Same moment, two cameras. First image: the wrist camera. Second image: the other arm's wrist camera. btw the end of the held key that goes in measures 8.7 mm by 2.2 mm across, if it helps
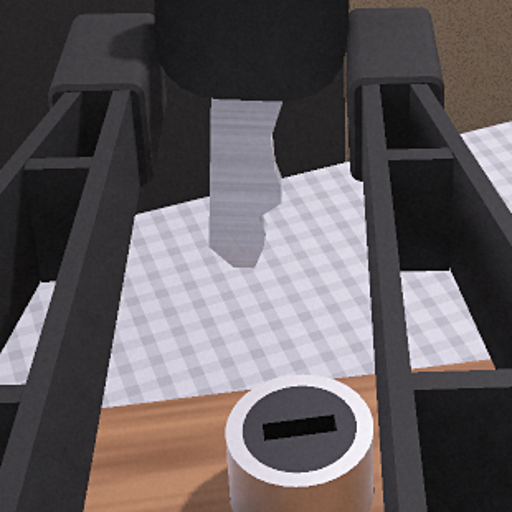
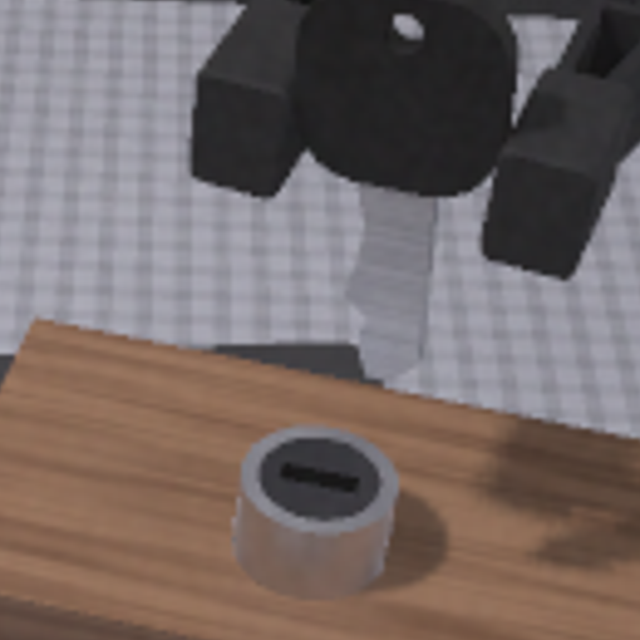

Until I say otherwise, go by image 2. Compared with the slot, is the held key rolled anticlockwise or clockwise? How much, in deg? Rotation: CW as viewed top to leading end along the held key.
7° clockwise
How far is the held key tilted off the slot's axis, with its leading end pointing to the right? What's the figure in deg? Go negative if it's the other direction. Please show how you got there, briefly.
Leading end at (380, 373)
30 mm back along its center line: (400, 131)
If it were straight, that would be at (421, 134)
The difference has a component of 22.0 px to the left
At about 10.25 px/mm, that's 22.0 / 10.25 = 2.1 mm
Its top leans asin(2.1 / 30) = 4° that way, so its leading end points to the right
Final answer: 4
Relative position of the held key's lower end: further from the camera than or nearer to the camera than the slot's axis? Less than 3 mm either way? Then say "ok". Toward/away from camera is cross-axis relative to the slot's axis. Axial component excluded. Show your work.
Image 2: leading end at (380, 373), slot at (319, 478)
Image 1: leading end at (244, 262), slot at (299, 427)
Let g be the gap along the axis, d the offset away from image 2's camera, and s the offset to the right in image 2
s ≈ 4.9 mm
In image 2 it looks 12.2 mm out along the axis: 0.74 g + 0.67 d - 0.01 s = 12.2
In image 1 it looks 19.8 mm out along the axis: 0.69 g - 0.71 d - 0.13 s = 19.8
Solving: g = 22.7 mm, d = -6.8 mm
Final answer: Nearer
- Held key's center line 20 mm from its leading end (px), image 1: (248, 124)
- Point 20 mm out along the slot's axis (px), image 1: (295, 306)
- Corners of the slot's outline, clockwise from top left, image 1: (262, 424), (334, 414), (337, 431), (264, 441)
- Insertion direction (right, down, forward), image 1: [0.00, 0.88, 0.47]
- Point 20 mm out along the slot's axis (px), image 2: (339, 346)
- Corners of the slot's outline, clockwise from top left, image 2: (283, 462), (360, 478), (355, 494), (278, 478)
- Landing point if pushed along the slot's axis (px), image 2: (354, 523)
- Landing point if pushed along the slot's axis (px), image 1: (252, 397)
